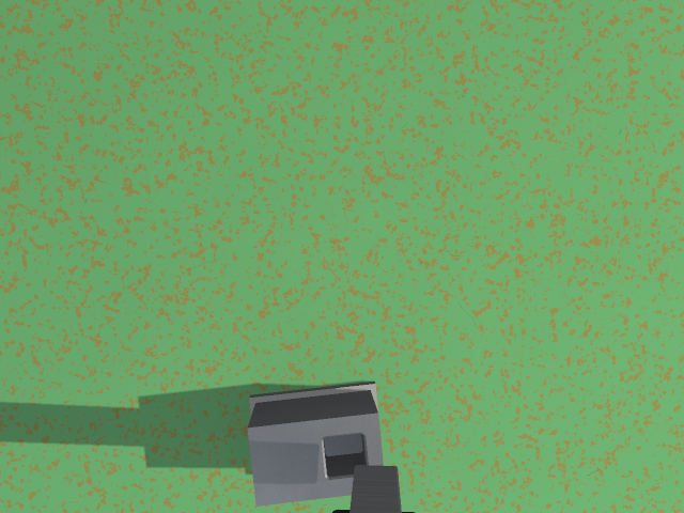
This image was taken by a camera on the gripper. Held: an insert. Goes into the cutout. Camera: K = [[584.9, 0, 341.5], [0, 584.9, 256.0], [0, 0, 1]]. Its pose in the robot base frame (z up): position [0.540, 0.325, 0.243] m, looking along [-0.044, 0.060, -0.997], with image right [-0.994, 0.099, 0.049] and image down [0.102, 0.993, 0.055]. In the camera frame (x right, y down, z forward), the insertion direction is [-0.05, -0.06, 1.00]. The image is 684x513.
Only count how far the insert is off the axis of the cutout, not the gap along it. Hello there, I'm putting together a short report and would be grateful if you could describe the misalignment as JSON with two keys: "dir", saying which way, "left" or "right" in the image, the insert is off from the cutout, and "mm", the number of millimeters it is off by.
{"dir": "right", "mm": 8.5}

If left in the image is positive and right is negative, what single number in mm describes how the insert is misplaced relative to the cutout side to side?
-8.5 mm

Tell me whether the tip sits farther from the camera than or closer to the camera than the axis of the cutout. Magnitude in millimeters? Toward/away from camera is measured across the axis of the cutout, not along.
Farther, 5.2 mm

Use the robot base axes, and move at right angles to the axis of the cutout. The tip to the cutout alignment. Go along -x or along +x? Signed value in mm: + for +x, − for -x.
8.9

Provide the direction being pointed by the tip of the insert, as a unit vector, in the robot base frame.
[-0.11, 0.05, -0.99]

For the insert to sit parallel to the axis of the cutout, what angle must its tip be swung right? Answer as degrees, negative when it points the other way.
-5.8

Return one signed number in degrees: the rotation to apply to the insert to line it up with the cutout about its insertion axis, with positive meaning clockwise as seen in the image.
-6.1

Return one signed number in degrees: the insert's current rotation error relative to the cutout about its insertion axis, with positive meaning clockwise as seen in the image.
6.1

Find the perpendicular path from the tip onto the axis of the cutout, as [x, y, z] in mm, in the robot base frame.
[8.9, -4.5, 0.0]

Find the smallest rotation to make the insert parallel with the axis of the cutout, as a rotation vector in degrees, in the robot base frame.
[-3, -6, 0]

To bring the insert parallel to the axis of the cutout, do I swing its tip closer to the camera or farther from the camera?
Closer
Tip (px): x=375, y=486
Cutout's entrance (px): x=345, y=456
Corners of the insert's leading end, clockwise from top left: x=354, y=464, x=397, y=465, x=397, y=508, x=354, y=507
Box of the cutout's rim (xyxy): [323, 433, 367, 478]
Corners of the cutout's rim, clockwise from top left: x=323, y=438, x=363, y=433, x=367, y=473, x=327, y=478
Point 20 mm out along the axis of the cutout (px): x=348, y=479
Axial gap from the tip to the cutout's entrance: 17.6 mm
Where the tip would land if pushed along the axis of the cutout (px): x=370, y=465
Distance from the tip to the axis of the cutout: 10.0 mm
